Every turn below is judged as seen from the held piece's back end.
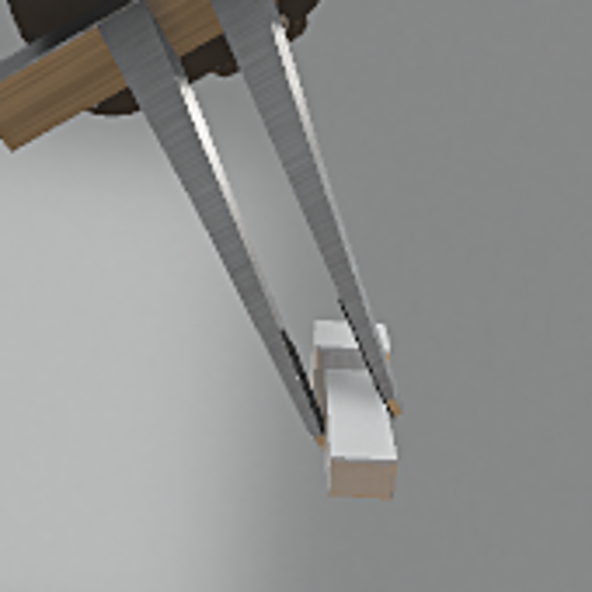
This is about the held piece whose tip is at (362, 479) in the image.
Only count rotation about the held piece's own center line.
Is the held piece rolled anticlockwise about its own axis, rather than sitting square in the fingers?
yes
